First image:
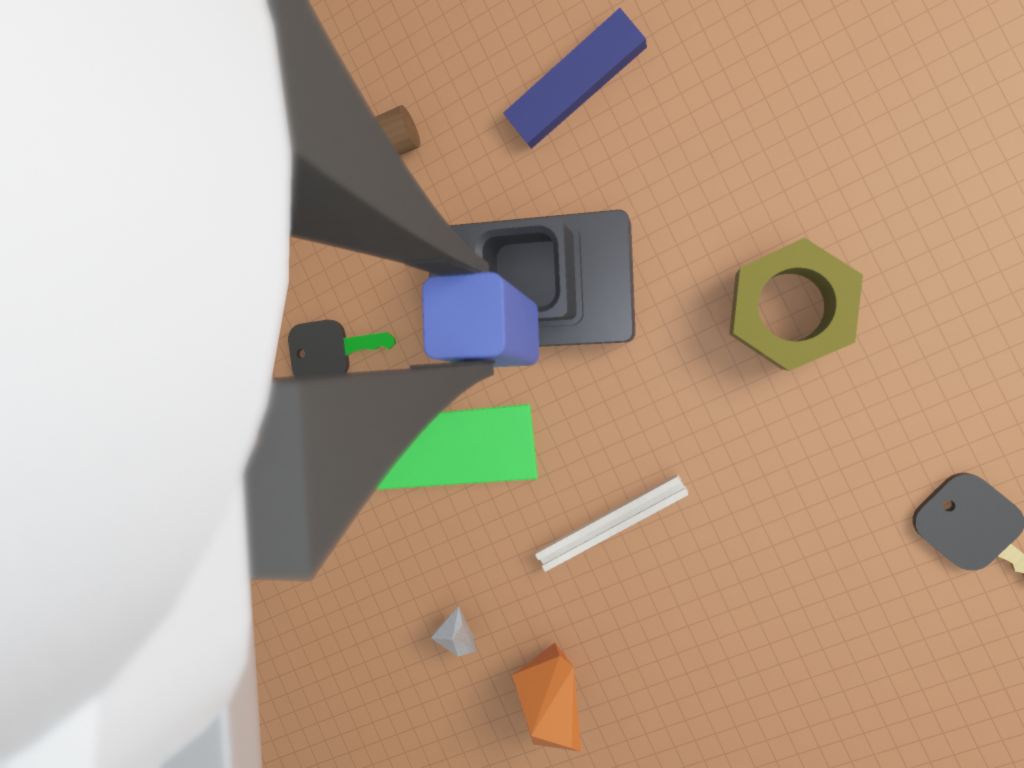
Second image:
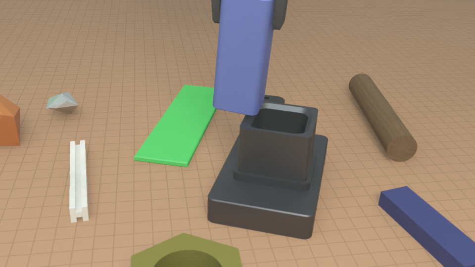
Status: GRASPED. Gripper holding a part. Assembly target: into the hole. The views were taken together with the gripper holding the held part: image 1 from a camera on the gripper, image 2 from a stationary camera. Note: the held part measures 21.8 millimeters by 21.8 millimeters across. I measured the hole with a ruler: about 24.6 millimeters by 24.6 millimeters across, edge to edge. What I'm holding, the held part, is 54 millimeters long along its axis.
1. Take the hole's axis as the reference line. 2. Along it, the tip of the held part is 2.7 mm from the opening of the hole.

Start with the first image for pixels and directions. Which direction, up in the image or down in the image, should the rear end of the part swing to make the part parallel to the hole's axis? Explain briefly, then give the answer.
Tip at x=506, y=334
50 mm back along its center line: x=466, y=317
If it were straight, that would be at x=461, y=330
The difference has a component of 12.5 px up in the image
At about 3.79 px/mm, that's 12.5 / 3.79 = 3.3 mm
Its rear end leans asin(3.3 / 50) = 4° that way, so its tip points down in the image
So: Down
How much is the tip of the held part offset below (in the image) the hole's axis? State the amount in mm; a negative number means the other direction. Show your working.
Tip at x=506, y=334, hole at x=517, y=270
Gap along the axis ≈ 2.7 mm
Pushed straight in, it lands at x=508, y=334
Its miss has a component of 63.7 px down in the image
Scale that way ≈ 2.99 px/mm
Offset = 63.7 / 2.99 = 21.3 mm
So: 21.3
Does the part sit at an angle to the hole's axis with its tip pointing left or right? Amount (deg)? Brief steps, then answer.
Tip at x=506, y=334
50 mm back along its center line: x=466, y=317
If it were straight, that would be at x=461, y=330
The difference has a component of 5.0 px right
At about 3.62 px/mm, that's 5.0 / 3.62 = 1.4 mm
Its rear end leans asin(1.4 / 50) = 2° that way, so its tip points left
So: Left, 2°
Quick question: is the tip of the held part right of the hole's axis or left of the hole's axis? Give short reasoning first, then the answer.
Tip at x=506, y=334, hole at x=517, y=270
Gap along the axis ≈ 2.7 mm
Pushed straight in, it lands at x=508, y=334
Its miss has a component of 8.8 px left
Scale that way ≈ 2.9 px/mm
Offset = 8.8 / 2.9 = 3.0 mm
So: Left
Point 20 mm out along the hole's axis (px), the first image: x=502, y=263
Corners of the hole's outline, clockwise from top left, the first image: x=479, y=236, x=551, y=230, x=555, y=305, x=483, y=309
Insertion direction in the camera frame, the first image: [0.23, -0.05, 0.97]
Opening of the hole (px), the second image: x=280, y=117
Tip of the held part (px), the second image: x=238, y=102
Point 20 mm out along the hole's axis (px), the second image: x=284, y=77
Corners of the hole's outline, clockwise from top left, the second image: x=259, y=103, x=309, y=110, x=303, y=133, x=249, y=125
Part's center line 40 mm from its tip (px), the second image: x=247, y=22
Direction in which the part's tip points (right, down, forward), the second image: [-0.10, 0.86, 0.50]
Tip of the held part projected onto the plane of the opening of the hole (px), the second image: x=238, y=107
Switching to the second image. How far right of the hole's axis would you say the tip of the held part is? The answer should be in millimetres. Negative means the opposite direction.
-20.2
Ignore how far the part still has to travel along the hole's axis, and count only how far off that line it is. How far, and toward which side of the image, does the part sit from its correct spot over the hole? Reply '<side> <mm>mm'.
left 20.2mm
